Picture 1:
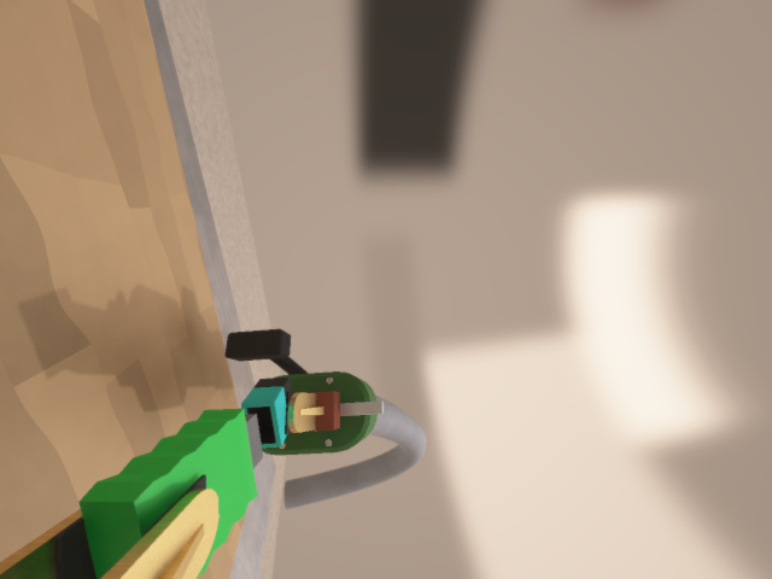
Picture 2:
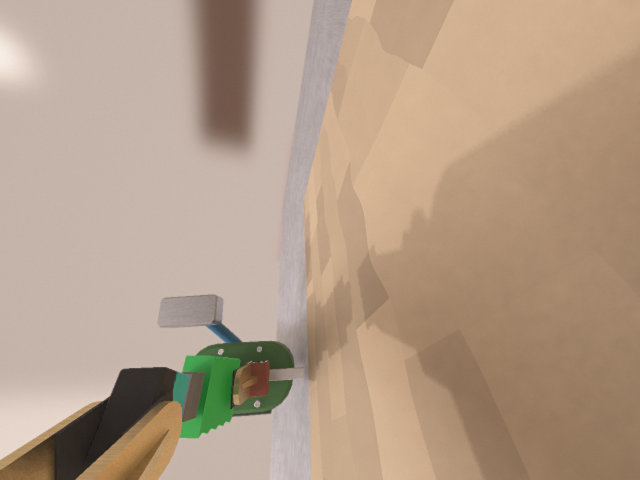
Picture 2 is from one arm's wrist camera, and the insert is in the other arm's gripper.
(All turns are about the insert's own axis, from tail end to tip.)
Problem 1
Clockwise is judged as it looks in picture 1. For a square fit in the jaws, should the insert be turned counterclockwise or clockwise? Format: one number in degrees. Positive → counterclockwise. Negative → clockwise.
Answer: -4
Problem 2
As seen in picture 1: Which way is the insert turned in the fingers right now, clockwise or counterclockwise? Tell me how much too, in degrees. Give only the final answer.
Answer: 4° counterclockwise
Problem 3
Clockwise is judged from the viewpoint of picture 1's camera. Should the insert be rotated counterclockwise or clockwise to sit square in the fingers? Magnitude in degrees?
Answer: 4° clockwise
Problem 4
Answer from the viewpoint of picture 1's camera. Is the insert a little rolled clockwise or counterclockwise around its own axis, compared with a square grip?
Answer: counterclockwise
